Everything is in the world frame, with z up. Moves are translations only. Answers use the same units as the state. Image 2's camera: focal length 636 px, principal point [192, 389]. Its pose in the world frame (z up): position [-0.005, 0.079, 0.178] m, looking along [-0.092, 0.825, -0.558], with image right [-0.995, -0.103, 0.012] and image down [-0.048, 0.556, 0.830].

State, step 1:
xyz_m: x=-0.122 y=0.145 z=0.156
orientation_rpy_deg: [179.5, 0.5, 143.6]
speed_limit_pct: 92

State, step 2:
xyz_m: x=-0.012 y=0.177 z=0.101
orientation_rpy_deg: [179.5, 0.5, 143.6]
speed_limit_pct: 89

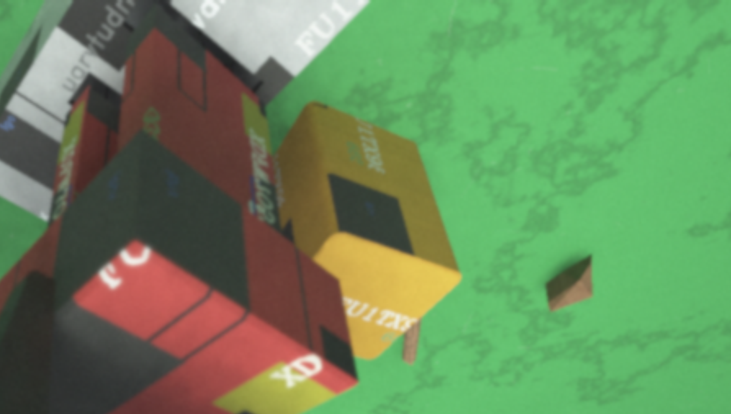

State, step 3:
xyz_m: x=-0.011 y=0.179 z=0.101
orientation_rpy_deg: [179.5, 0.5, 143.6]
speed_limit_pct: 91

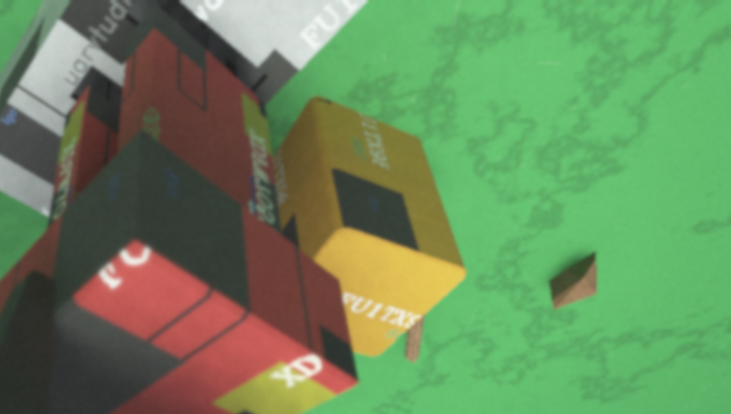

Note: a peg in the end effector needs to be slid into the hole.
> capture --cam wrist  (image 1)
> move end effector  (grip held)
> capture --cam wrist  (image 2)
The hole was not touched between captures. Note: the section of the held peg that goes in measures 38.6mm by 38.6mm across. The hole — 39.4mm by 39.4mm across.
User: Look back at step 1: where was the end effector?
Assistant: x=-0.122 y=0.145 z=0.156
